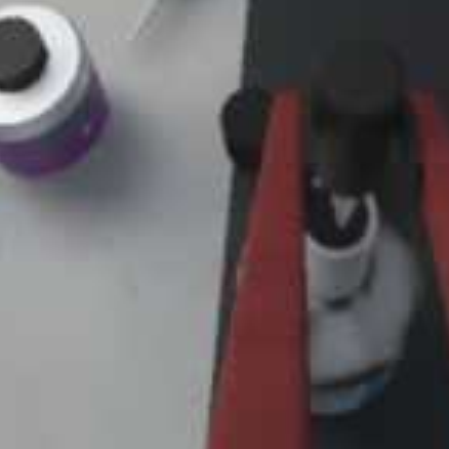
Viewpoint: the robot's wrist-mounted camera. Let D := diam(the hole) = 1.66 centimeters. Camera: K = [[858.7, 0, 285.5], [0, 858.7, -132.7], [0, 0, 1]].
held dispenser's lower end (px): x=341, y=223
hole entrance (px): x=336, y=214
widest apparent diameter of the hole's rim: 70 px
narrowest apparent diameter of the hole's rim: 67 px
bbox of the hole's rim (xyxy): [302, 180, 369, 250]
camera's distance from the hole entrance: 22.7 cm
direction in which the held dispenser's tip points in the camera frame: [0.02, 0.62, 0.79]
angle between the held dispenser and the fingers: 56°
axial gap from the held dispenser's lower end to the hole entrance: 2.5 mm
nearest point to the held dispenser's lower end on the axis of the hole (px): x=336, y=211
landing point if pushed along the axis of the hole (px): x=341, y=226
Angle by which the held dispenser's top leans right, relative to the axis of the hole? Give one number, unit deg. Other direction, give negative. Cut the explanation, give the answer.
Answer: 0
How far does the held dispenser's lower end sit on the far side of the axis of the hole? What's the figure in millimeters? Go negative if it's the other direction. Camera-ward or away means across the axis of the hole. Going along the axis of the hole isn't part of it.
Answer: -2.6
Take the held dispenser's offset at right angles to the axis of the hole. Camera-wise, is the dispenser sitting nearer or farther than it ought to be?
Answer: nearer
